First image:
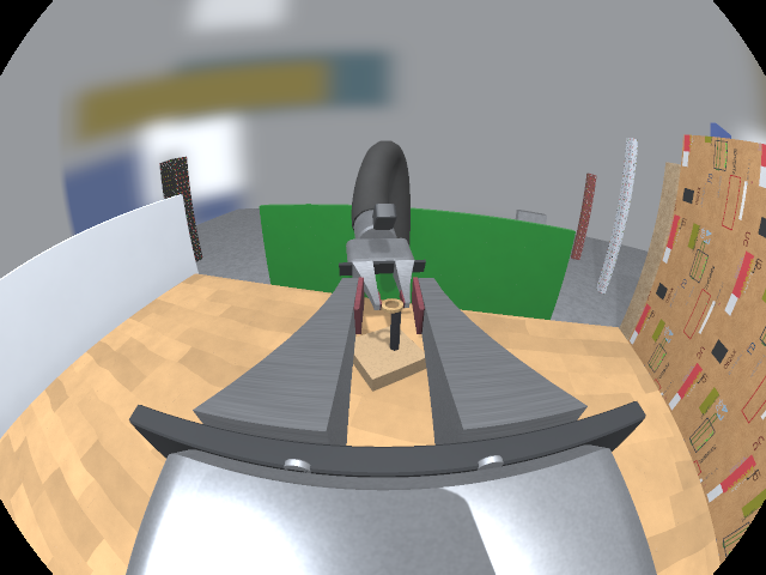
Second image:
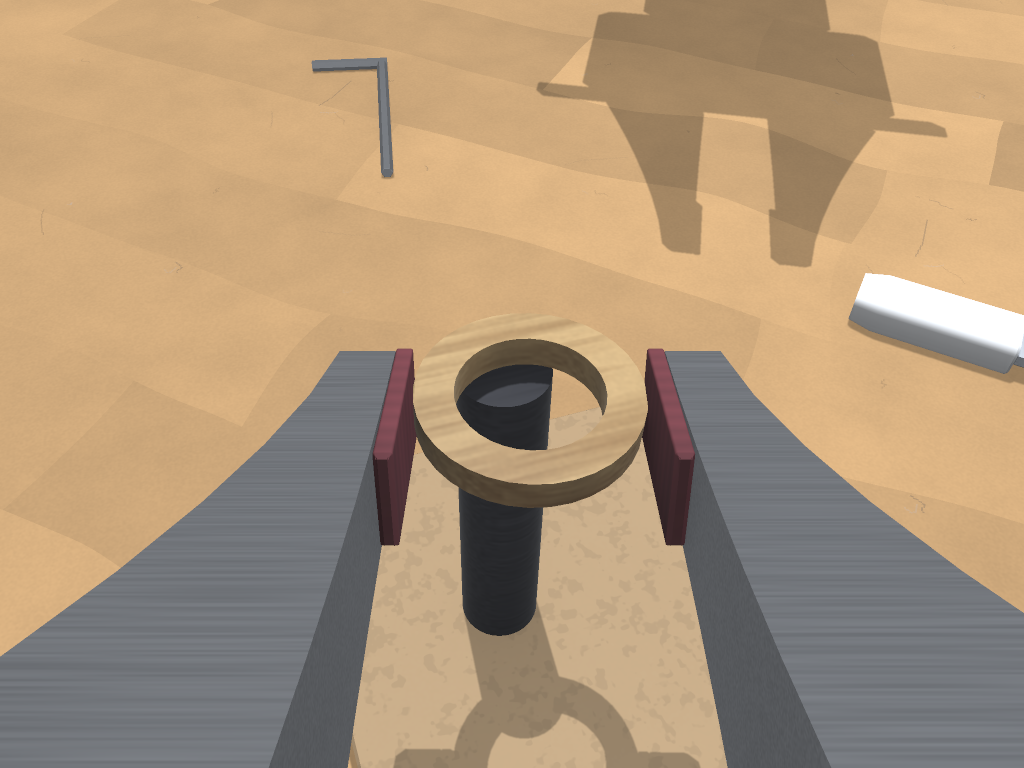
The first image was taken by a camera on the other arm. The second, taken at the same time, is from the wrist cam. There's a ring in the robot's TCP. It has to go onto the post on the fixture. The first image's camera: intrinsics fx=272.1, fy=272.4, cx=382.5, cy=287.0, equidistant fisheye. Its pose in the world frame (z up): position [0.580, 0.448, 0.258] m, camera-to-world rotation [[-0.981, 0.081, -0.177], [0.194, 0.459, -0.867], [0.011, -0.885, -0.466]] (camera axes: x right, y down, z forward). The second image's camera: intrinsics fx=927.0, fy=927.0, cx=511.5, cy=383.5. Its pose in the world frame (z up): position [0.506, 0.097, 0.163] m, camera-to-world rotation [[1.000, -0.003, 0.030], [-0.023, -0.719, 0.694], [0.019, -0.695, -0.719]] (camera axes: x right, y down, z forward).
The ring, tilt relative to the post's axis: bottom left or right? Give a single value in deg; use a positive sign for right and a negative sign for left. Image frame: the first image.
1
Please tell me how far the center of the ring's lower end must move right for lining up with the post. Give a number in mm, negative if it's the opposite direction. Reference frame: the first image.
5.0
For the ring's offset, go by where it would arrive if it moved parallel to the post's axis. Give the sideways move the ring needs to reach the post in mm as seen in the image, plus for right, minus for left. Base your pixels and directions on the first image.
+5.0 mm
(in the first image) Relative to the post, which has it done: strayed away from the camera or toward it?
away
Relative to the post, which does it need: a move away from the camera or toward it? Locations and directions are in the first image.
toward
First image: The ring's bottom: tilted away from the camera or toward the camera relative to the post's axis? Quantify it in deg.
0 deg
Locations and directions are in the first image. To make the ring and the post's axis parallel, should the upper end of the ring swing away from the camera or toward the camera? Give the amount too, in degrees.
0 deg
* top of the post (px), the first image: (396, 312)
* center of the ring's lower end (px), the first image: (392, 307)
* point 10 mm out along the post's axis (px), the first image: (396, 305)
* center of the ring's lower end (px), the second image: (528, 416)
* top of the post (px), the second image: (503, 370)
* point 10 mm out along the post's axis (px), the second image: (504, 312)
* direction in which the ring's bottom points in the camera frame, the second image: [-0.04, 0.69, 0.72]
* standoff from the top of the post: 1.5 mm
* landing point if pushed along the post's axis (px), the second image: (528, 425)
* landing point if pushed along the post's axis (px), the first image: (392, 308)
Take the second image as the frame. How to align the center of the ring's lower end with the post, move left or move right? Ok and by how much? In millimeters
left, 3.3 mm
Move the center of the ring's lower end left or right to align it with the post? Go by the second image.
left
